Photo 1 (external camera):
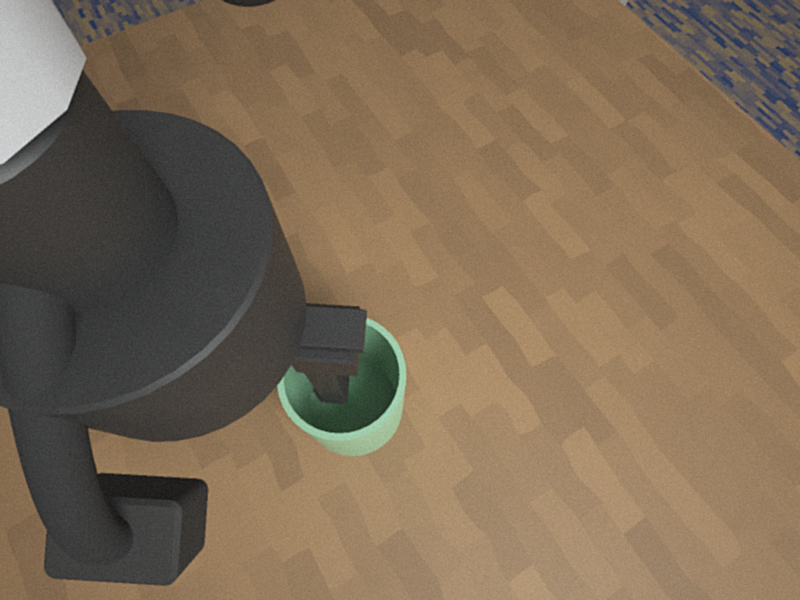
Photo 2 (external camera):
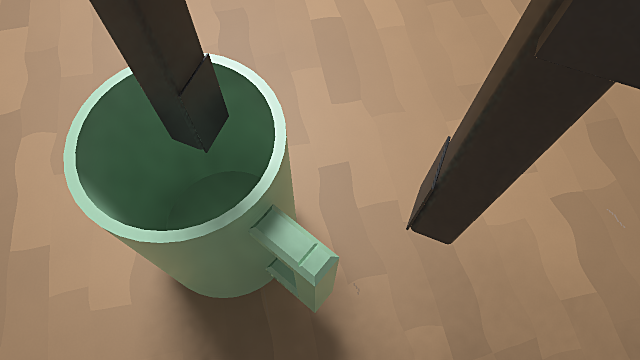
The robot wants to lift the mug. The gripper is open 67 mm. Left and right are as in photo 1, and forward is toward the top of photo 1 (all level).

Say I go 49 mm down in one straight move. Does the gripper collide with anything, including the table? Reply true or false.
false
